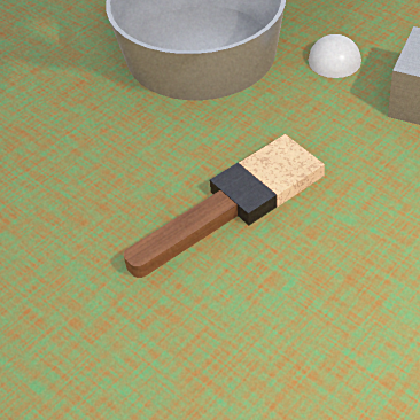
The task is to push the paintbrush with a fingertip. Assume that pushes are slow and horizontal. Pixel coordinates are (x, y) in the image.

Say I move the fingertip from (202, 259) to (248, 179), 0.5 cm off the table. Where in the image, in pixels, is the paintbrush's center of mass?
(235, 198)

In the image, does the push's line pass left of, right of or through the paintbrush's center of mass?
Through it

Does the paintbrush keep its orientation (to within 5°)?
Yes
